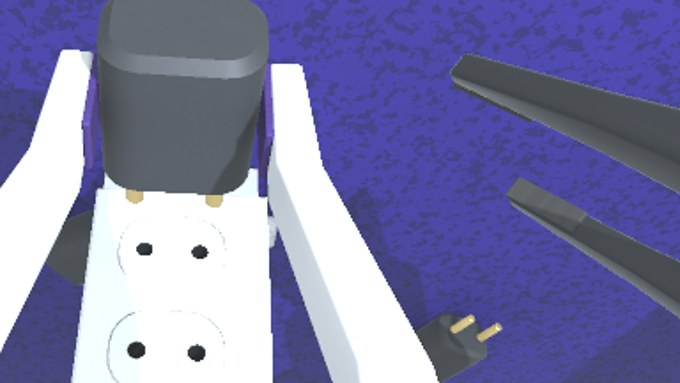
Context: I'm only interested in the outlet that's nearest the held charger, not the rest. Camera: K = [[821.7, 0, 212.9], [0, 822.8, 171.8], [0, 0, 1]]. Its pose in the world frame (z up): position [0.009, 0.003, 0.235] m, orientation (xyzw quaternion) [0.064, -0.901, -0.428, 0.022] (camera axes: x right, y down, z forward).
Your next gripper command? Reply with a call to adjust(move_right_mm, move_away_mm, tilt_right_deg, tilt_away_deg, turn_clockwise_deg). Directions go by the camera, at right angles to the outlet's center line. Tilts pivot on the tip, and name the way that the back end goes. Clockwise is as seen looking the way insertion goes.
adjust(0.3, 0.0, 0, 0, 0)
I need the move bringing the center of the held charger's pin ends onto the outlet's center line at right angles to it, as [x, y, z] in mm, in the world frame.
[-0.3, 0.0, 0.0]
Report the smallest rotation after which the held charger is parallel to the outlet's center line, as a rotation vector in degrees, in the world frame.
[0, 0, 0]
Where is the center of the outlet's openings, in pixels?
[166, 351]
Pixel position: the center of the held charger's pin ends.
[174, 200]
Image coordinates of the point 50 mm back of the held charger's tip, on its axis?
[183, 43]
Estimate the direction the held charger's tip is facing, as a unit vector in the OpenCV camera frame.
[-0.07, 0.63, 0.77]
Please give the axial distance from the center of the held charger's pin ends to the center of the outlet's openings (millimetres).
78.7 mm
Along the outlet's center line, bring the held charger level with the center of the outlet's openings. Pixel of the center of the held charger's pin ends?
[165, 351]
